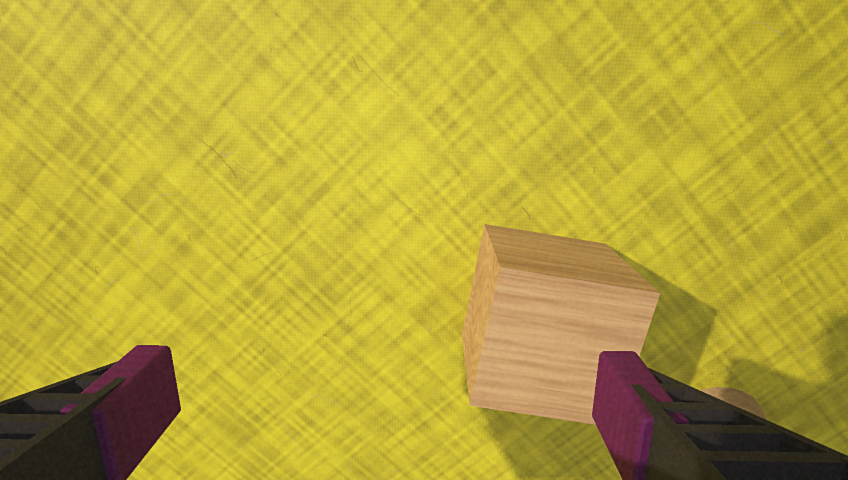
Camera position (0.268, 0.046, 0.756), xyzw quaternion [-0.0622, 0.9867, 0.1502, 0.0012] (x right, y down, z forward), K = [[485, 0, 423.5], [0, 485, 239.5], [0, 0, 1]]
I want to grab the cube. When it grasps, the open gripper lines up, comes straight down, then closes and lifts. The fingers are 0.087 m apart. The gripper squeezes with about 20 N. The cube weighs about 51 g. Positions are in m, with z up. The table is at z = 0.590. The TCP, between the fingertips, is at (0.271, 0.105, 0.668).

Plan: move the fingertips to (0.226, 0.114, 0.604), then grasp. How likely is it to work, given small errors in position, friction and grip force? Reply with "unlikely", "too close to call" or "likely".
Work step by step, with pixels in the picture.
Open fingertips: (405, 310) and (661, 313)
Their height above the table: 0.014 m
Way in: clear.
The fingers overlap it by 0.030 m from their tips.
Width at the pads: 0.045 m
Once gripped, the pads press on it about 10° from head-on.
Weight: about 51 g
Center of mass: (544, 316), 0.002 m horizontally from the middle of where it's gripped
The pads can hold that.
Answer: likely

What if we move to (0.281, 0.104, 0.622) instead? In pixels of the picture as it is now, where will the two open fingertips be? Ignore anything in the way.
(223, 284) and (513, 287)
